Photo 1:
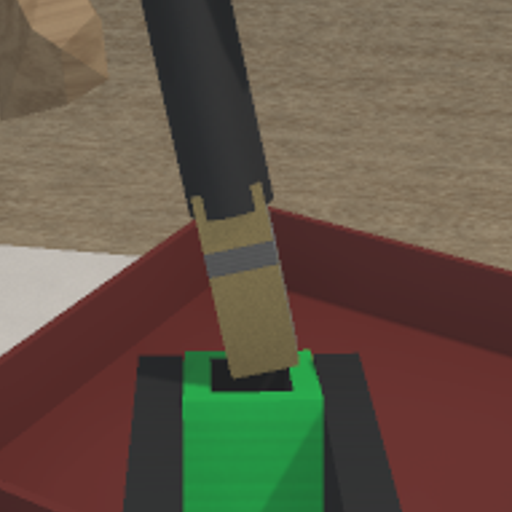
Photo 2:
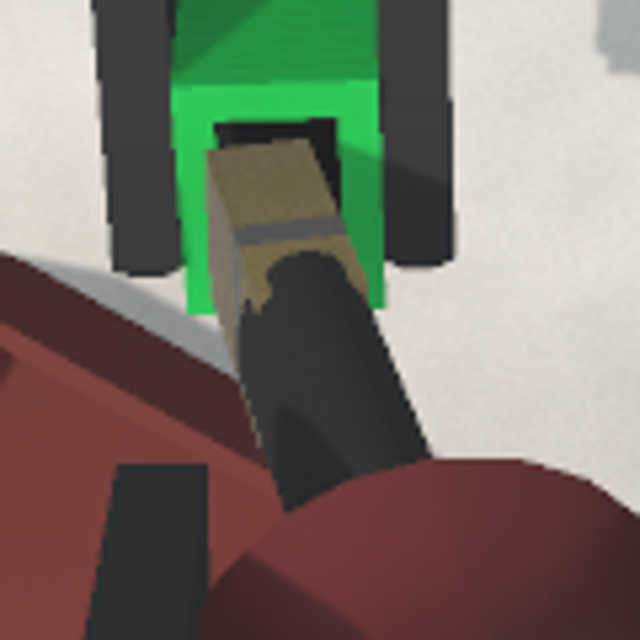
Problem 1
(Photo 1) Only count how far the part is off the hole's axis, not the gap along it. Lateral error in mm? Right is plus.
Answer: 1.9 mm

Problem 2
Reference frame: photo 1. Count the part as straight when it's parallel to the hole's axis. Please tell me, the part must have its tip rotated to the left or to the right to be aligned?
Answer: To the left.

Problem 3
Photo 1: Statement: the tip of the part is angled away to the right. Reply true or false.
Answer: true
